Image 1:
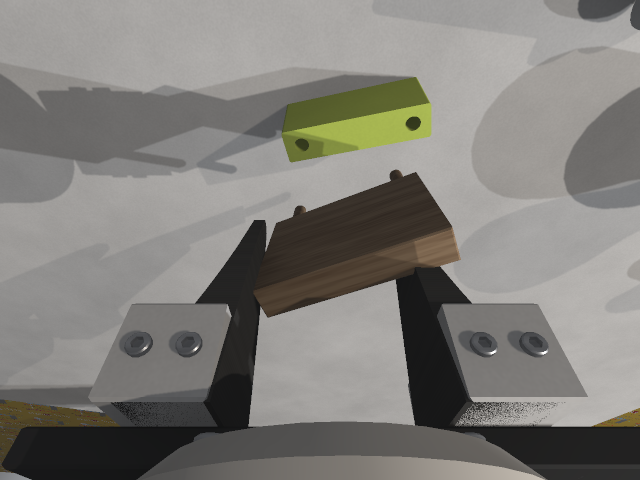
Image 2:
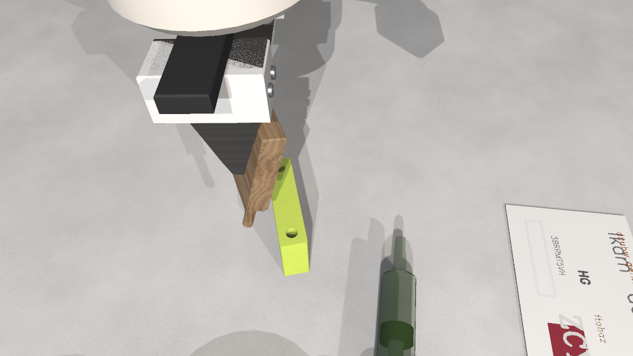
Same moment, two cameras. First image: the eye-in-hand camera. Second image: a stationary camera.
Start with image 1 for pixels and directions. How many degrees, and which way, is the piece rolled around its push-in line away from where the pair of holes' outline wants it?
11° counterclockwise.
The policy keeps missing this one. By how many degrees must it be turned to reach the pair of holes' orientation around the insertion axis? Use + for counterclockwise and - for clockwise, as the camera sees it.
-11°
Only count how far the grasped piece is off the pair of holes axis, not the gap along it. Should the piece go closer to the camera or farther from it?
Closer
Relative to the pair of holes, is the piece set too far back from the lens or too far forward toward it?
Too far back from the lens, 21 mm.
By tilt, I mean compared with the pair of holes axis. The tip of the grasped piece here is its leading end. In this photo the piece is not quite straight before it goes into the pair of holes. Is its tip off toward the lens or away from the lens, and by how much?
Away from the lens, 15°
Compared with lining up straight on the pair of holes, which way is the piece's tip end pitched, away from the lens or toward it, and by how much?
Away from the lens, 15°
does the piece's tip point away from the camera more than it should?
yes
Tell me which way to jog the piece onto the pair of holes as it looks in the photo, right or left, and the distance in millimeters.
Right, 5 millimeters
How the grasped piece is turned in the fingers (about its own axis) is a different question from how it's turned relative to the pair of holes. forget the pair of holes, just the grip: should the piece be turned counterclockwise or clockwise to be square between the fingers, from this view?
clockwise
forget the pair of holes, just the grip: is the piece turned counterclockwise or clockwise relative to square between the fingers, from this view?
counterclockwise
